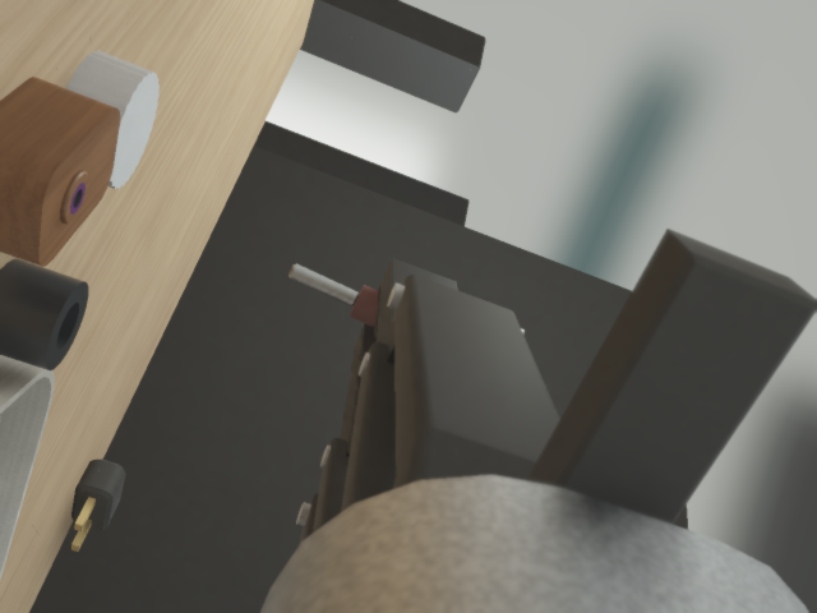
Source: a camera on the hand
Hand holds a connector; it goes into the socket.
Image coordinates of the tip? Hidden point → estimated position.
(291, 270)

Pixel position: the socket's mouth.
(77, 198)

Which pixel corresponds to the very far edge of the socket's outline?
(80, 199)

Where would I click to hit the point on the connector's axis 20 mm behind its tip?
(364, 303)

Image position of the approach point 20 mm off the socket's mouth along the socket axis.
(161, 228)

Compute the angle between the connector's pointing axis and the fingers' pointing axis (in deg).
85 degrees

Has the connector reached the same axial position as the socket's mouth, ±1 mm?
No

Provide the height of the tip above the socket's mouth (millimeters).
52.1 mm

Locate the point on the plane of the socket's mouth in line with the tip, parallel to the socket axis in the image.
(83, 195)

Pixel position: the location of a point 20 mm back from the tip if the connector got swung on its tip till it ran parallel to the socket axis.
(366, 297)

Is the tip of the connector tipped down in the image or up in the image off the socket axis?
Up

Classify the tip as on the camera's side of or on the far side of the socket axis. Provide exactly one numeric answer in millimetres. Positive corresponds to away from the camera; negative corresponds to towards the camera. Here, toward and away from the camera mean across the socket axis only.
3.1

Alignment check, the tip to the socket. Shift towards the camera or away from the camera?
Towards

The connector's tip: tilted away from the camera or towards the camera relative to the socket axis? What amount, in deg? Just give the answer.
Away, 3 degrees

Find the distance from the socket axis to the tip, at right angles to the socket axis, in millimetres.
3.3 mm
